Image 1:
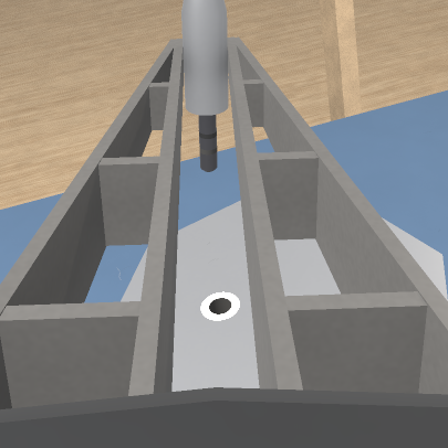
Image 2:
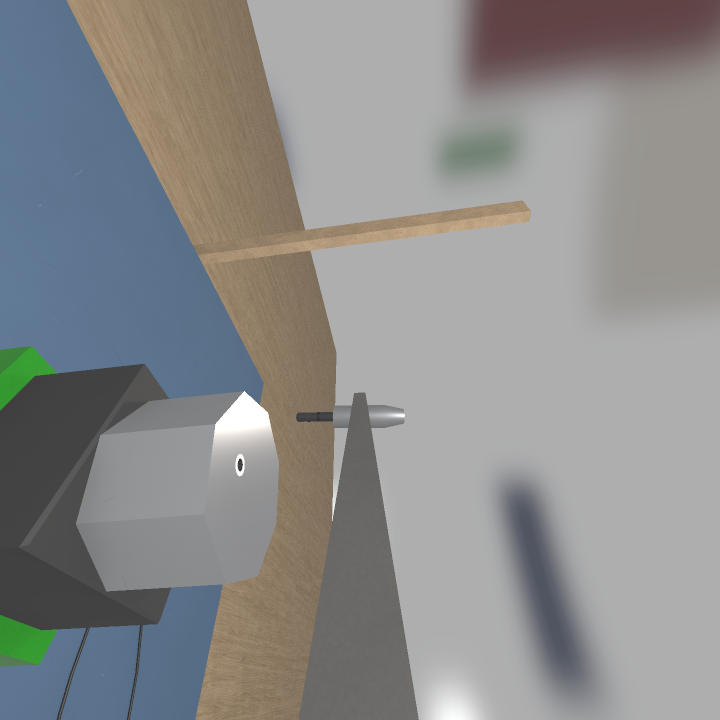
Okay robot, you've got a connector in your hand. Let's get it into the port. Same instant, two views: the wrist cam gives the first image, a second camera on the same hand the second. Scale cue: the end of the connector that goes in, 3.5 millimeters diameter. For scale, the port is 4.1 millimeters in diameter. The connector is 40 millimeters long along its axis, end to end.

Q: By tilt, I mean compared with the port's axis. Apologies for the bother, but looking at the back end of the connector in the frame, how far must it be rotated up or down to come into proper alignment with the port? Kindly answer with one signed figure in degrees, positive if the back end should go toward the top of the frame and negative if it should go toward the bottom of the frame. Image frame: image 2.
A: +5°
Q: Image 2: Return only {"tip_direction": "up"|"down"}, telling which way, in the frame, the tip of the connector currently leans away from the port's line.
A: {"tip_direction": "up"}
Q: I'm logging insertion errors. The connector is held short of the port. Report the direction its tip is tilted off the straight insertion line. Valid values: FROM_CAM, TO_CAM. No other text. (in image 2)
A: TO_CAM
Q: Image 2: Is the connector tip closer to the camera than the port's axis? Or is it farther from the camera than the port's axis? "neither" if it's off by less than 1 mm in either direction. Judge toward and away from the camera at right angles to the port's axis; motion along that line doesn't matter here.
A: farther
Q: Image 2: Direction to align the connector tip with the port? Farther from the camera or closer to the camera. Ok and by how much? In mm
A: 16 mm closer
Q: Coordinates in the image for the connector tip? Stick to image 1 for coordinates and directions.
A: (208, 168)
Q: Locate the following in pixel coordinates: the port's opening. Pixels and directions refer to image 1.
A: (220, 306)
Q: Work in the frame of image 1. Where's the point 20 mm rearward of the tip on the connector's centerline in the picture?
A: (206, 77)
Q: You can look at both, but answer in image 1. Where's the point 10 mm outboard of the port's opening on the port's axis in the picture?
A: (212, 260)
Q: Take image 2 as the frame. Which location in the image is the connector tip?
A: (296, 417)
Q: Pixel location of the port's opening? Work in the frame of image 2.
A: (240, 464)
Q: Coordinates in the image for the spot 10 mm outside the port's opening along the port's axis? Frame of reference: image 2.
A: (269, 462)
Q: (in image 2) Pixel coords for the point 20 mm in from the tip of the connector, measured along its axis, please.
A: (349, 416)
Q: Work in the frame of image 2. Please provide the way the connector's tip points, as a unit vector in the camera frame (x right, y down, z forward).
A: [-1.00, 0.01, 0.01]
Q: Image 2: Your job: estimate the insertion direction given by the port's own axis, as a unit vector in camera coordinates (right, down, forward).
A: [-0.99, 0.11, 0.08]
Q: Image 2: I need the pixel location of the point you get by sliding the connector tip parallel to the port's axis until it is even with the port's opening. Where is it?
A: (257, 420)
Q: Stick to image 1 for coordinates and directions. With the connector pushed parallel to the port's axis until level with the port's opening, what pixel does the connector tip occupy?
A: (219, 232)
